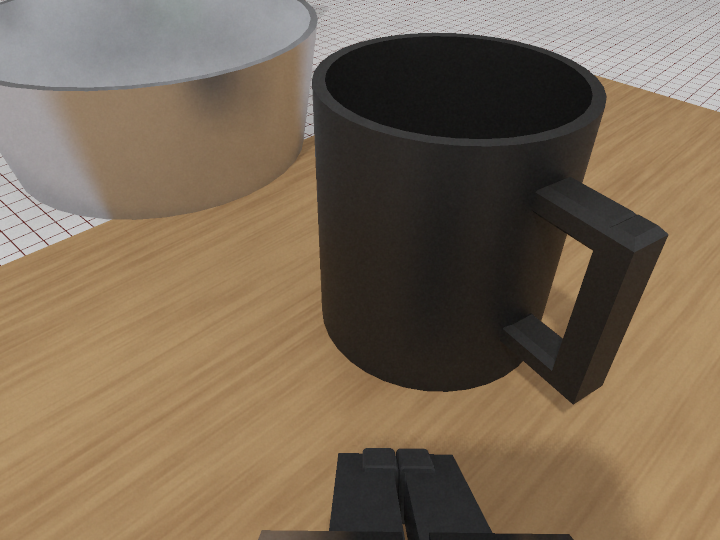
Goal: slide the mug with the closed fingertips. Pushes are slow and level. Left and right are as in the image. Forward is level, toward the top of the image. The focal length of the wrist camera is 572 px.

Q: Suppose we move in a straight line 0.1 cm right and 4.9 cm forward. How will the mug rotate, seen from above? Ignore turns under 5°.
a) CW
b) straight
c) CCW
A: a

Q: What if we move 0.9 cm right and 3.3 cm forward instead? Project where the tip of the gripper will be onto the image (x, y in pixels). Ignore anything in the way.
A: [417, 377]

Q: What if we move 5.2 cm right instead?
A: [589, 473]

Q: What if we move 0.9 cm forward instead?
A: [393, 443]

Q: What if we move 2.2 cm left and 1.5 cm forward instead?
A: [315, 427]

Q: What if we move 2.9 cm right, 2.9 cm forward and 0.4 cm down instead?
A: [483, 395]
